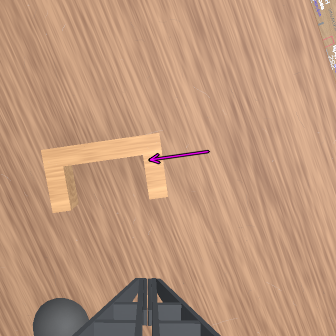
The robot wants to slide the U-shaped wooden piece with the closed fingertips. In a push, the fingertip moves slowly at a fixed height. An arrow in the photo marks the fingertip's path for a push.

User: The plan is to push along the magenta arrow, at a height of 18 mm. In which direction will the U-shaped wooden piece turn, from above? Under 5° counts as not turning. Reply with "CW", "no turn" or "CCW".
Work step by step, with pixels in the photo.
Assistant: The push goes from [208, 151] to [150, 159].
In the photo, it goes mostly left.
The center of mass is at [105, 163].
The push's line passes through the center of mass.
Pushing left, through the center of mass, slides it with almost no turn.
Answer: no turn
